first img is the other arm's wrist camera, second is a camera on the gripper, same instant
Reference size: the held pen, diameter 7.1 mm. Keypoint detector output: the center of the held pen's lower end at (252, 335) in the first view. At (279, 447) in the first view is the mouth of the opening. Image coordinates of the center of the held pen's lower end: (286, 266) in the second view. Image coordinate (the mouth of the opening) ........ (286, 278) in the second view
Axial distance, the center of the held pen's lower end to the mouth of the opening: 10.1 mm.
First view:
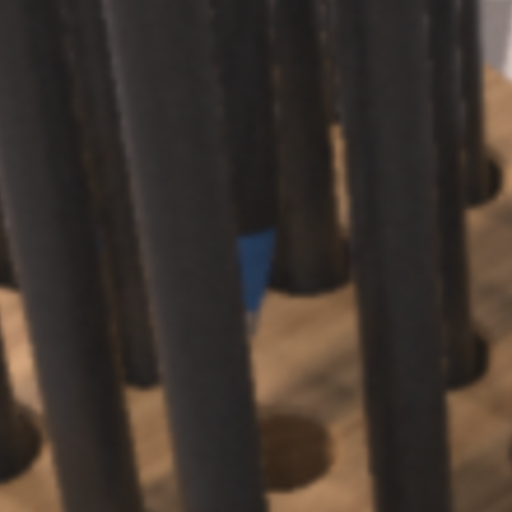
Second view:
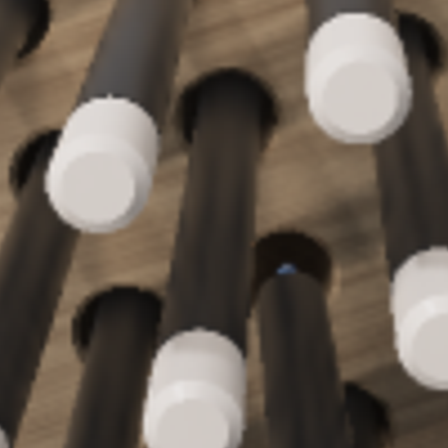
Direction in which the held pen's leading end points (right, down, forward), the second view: [-0.07, -0.21, 0.98]

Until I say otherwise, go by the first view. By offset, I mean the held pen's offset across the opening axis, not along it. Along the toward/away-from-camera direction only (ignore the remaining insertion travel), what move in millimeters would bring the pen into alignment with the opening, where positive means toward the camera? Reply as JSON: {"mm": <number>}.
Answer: {"mm": 4.5}

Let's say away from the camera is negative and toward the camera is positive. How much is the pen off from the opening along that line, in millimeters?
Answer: -4.5 mm
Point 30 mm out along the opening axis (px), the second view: (285, 373)
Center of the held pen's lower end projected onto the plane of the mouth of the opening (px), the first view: (262, 416)

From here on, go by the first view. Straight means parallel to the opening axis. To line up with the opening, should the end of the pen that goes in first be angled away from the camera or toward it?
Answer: away

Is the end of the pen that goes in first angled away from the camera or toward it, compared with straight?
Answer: toward
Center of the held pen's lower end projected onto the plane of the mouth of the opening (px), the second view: (286, 238)
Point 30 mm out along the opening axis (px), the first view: (250, 193)
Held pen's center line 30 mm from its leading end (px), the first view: (231, 57)

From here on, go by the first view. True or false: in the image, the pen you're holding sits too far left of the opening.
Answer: True

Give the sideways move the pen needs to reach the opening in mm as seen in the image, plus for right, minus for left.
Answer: +1.2 mm
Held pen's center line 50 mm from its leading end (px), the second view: (308, 430)
